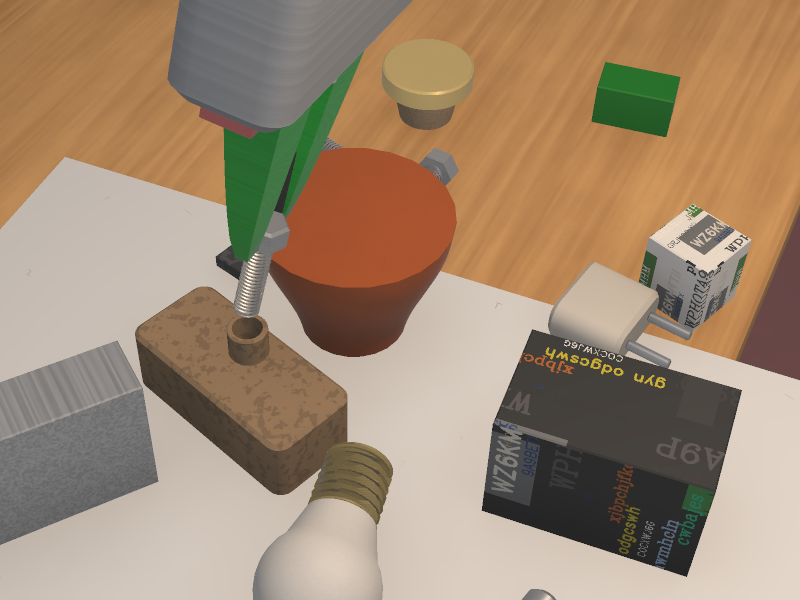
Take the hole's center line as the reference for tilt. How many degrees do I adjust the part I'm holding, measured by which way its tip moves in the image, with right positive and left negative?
13°
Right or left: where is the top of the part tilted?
right
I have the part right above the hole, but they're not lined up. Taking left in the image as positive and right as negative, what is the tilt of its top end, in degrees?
-13°
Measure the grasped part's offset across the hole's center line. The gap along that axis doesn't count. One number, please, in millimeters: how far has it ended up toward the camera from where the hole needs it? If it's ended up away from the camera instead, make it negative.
-2.4 mm
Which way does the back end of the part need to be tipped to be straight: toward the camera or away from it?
The back end needs to be tipped toward the camera.
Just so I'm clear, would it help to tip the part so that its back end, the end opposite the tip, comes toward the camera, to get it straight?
Yes
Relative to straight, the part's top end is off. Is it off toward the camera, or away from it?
away
